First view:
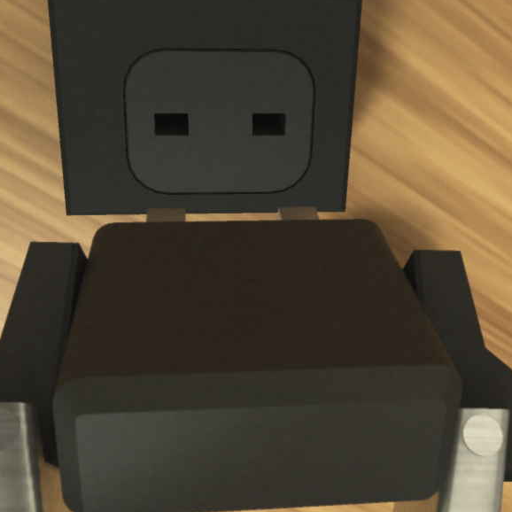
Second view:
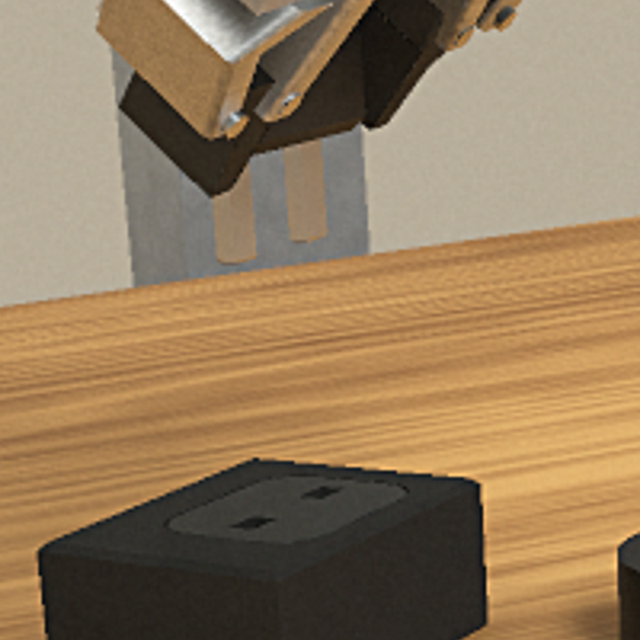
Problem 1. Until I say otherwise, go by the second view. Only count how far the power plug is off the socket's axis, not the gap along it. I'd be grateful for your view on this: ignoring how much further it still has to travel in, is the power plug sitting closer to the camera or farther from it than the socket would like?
closer
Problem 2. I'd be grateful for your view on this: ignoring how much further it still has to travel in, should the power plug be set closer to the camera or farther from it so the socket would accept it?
farther
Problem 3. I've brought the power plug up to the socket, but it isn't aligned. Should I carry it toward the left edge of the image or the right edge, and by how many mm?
The left edge, 1.1 mm
